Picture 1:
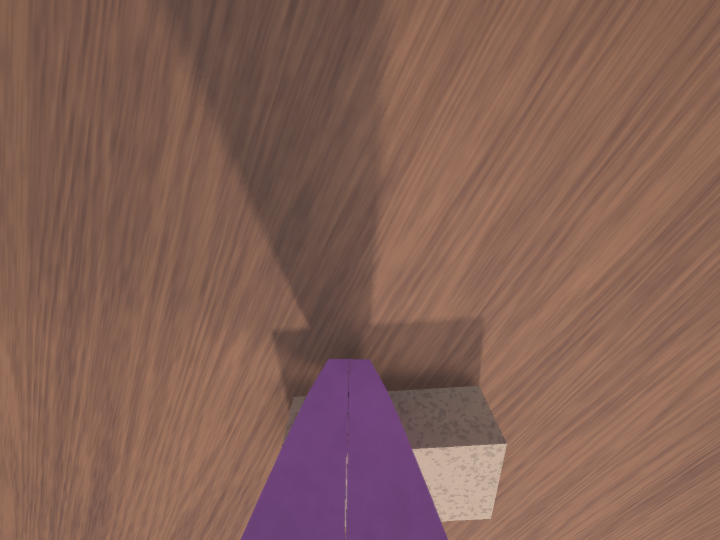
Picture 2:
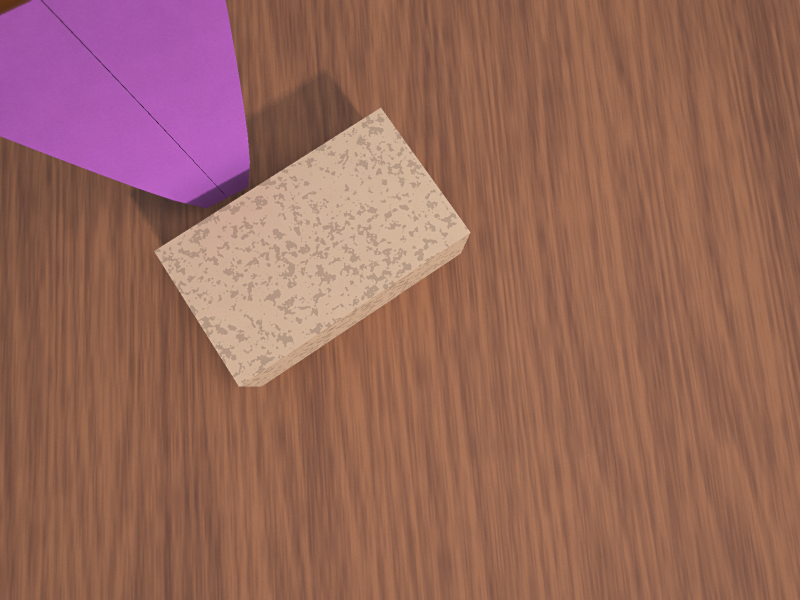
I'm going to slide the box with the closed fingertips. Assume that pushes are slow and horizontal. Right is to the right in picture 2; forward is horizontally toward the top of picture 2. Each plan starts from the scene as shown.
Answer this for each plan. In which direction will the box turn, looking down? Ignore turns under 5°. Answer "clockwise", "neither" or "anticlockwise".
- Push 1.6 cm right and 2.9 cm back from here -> anticlockwise
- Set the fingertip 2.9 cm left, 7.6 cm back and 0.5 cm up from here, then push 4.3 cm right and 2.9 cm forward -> neither
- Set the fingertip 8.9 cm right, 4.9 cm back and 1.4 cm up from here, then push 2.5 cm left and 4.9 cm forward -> anticlockwise
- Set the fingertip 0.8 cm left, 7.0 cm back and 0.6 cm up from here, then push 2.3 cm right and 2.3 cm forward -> neither
